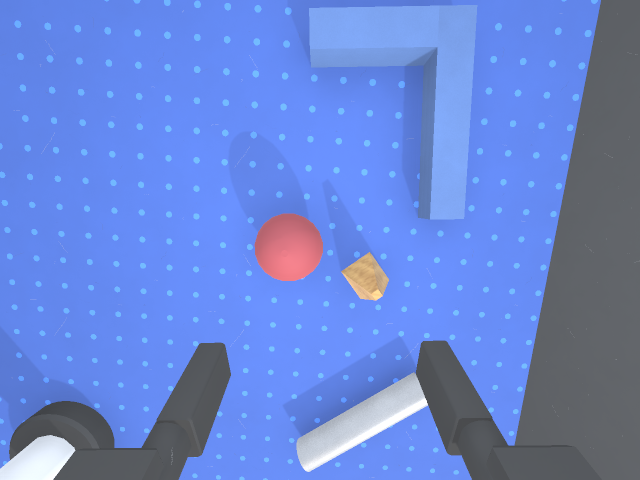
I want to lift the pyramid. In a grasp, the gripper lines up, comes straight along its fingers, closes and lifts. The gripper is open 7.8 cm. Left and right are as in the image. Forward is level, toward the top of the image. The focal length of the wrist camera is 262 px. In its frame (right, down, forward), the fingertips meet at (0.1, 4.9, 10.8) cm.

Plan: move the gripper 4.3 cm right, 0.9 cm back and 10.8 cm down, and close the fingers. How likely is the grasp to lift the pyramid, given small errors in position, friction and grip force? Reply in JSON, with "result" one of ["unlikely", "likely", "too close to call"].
{"result": "too close to call"}

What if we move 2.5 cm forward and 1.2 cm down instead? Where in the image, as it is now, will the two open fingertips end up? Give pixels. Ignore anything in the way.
(235, 291) and (410, 289)

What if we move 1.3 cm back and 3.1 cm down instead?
(249, 348) and (395, 347)

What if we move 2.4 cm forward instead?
(225, 303) and (420, 301)

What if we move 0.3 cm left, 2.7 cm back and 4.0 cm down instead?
(250, 362) and (385, 361)

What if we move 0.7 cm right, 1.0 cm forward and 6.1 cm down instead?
(272, 289) and (395, 287)

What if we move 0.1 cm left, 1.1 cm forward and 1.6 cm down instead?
(236, 318) and (403, 316)

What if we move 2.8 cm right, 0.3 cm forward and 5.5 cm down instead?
(303, 303) and (430, 302)

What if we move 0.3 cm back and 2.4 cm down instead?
(245, 337) and (400, 335)
